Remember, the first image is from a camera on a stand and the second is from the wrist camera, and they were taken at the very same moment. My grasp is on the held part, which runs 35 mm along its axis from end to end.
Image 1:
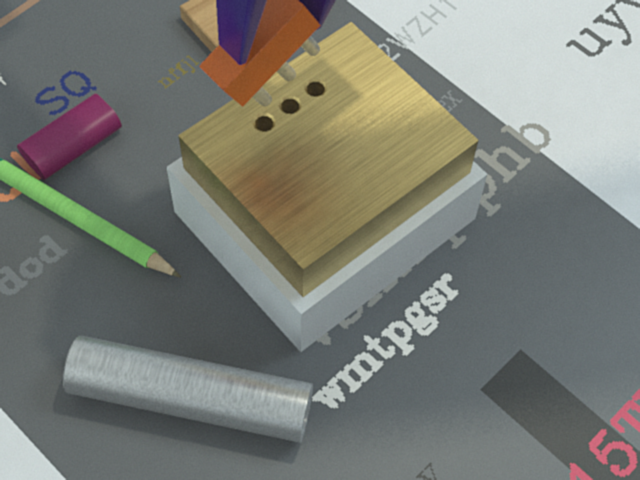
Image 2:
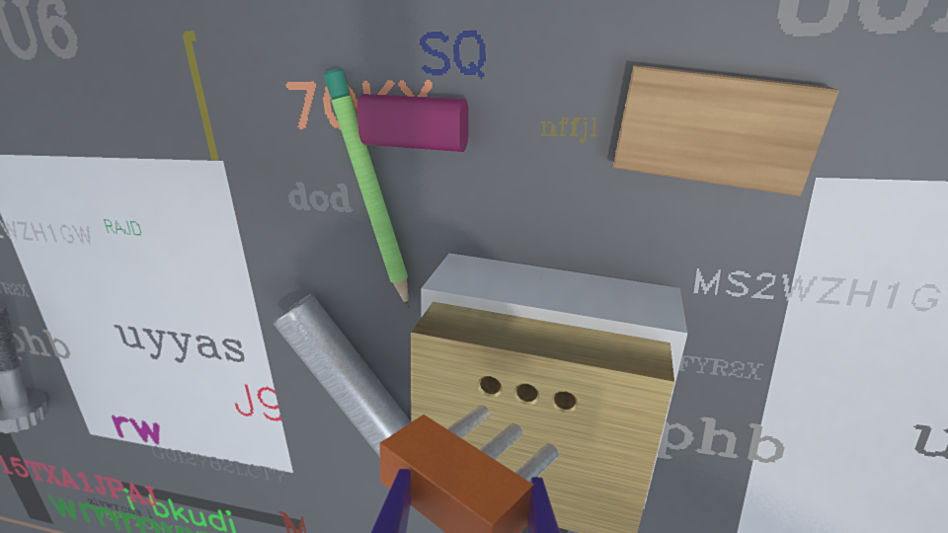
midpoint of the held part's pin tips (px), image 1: x=289, y=74
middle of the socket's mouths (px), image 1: x=290, y=104
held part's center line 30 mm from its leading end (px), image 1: x=256, y=42
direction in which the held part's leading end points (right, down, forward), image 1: [0.33, 0.22, 0.92]
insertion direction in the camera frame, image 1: [-0.02, 0.48, 0.88]
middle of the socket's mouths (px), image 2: x=526, y=394
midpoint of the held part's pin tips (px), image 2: x=515, y=430
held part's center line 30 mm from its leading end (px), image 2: x=444, y=489
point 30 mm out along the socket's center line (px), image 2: x=507, y=462
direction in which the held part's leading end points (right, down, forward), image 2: [0.64, -0.27, 0.72]
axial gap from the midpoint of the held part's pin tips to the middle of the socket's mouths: 17.5 mm
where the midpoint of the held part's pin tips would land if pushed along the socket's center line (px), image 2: x=526, y=393
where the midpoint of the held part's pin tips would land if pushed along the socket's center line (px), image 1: x=289, y=104

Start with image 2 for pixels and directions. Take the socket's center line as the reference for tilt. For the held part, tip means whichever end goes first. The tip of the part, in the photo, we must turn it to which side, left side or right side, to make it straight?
left

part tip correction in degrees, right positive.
-25

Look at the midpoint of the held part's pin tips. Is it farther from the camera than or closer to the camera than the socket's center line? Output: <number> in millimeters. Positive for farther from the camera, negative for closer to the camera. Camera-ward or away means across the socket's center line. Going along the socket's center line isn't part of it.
-0.2

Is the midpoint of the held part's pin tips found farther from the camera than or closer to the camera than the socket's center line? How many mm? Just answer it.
closer, 0.2 mm

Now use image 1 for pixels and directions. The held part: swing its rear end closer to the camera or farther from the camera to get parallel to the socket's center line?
farther

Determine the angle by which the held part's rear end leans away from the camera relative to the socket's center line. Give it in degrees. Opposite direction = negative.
-15
